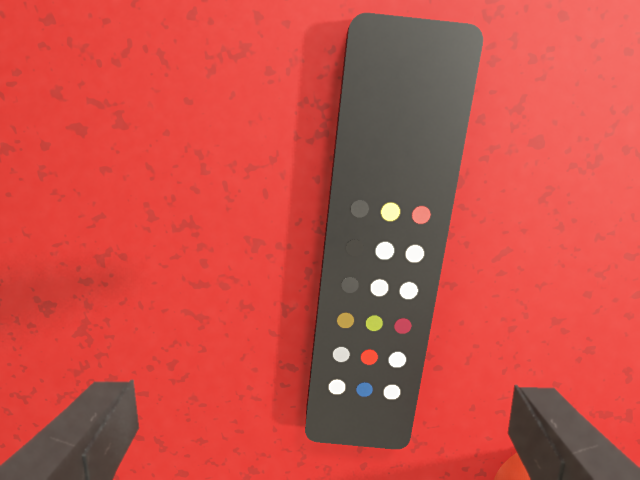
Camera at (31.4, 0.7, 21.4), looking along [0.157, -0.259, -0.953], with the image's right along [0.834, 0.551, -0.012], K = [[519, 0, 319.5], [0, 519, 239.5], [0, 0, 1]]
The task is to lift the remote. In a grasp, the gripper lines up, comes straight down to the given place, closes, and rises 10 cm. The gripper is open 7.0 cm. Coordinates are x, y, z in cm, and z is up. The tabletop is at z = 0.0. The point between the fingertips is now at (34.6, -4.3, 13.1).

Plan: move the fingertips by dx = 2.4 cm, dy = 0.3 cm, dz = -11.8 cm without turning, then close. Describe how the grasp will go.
It's held firmly, and lifts cleanly.

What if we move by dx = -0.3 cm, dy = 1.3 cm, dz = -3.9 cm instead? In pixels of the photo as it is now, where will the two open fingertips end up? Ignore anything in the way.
(202, 269) and (480, 272)

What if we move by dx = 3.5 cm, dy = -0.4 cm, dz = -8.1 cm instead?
(302, 319) and (502, 321)

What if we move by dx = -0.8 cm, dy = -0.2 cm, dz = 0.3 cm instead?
(86, 400) and (472, 405)
